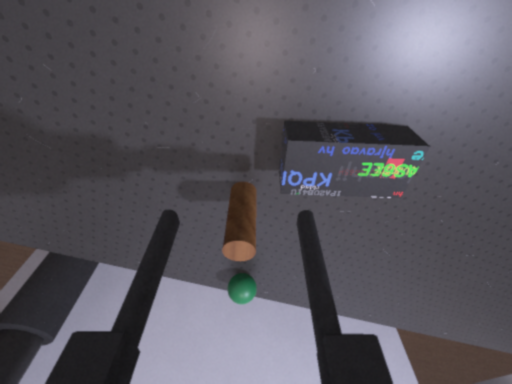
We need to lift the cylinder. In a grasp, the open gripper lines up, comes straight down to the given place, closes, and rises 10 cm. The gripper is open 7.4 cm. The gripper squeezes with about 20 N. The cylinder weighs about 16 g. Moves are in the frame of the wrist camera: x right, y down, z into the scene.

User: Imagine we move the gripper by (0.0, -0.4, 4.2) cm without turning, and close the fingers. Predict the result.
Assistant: It's held firmly, and lifts cleanly.

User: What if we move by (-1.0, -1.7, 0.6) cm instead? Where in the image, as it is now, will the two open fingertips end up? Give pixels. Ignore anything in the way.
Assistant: (165, 191) and (279, 191)

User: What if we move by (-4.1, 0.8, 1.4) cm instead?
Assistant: (126, 227) and (233, 228)
